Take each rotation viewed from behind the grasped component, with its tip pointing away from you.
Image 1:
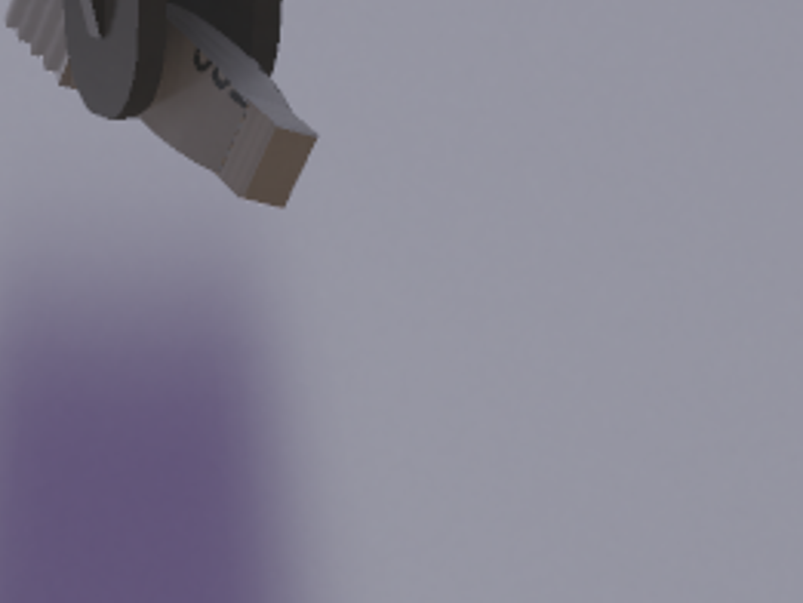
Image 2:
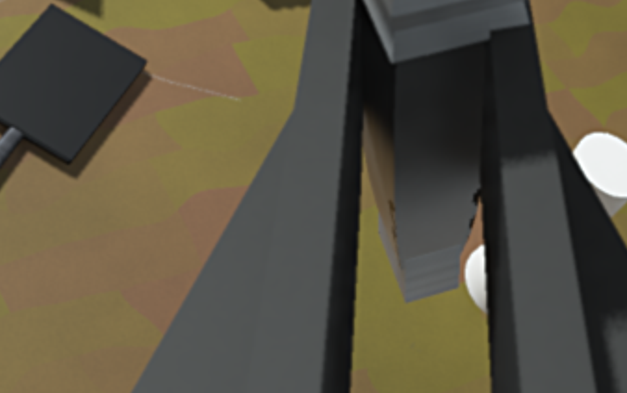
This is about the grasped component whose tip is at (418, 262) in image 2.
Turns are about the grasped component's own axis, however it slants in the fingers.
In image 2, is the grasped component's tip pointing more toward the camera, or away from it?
away
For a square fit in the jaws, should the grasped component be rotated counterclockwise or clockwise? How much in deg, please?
clockwise, 19 deg
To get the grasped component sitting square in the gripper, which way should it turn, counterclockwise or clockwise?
clockwise
